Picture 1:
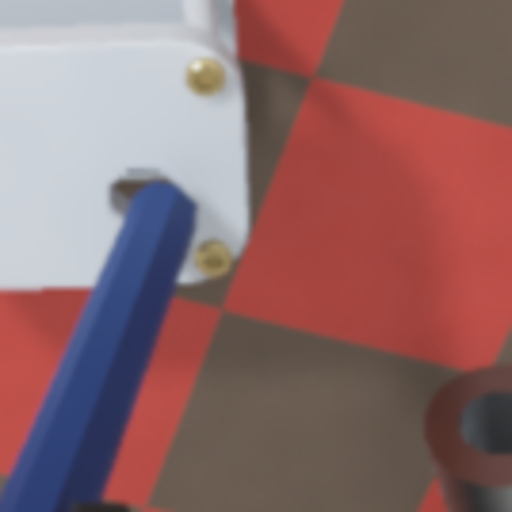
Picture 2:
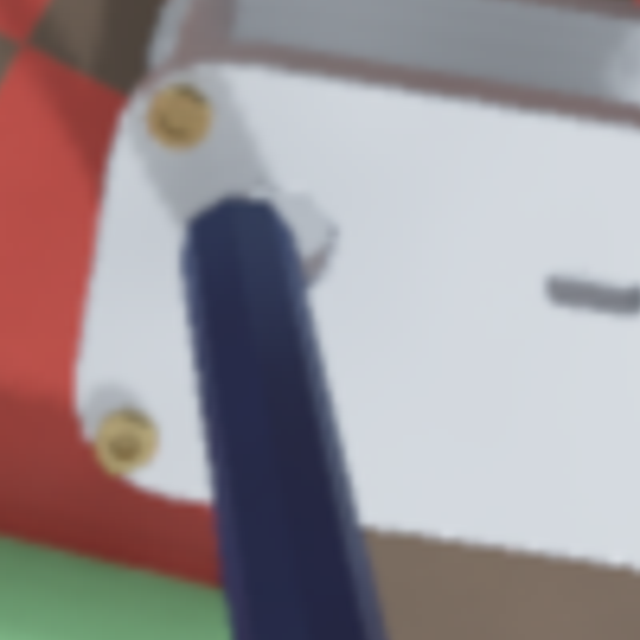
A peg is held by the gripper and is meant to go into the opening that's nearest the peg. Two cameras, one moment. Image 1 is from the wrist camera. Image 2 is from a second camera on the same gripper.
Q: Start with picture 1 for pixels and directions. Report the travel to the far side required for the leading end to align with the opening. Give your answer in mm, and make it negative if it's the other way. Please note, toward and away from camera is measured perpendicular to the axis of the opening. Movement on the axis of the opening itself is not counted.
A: 0
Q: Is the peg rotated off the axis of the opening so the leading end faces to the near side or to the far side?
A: Far side
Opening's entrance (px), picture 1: x=143, y=198
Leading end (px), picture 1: x=166, y=210
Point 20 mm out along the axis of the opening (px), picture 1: x=142, y=290
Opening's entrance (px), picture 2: x=274, y=242
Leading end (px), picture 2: x=236, y=242
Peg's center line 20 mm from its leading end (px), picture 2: x=262, y=384
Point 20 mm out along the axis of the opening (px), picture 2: x=253, y=357
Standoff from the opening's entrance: 2 mm
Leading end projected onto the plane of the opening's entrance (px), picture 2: x=238, y=230
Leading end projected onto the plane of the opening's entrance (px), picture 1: x=165, y=201
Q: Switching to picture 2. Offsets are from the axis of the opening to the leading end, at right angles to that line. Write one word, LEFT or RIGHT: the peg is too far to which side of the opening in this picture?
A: LEFT
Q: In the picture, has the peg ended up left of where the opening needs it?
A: Yes
